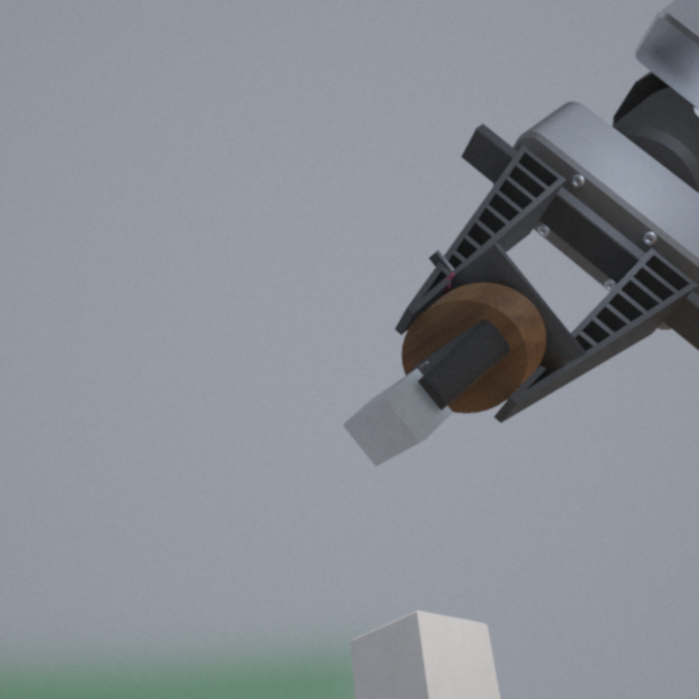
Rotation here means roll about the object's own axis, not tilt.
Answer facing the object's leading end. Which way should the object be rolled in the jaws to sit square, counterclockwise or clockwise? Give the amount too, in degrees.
15 degrees counterclockwise
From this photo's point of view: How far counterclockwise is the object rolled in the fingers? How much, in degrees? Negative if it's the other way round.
-15
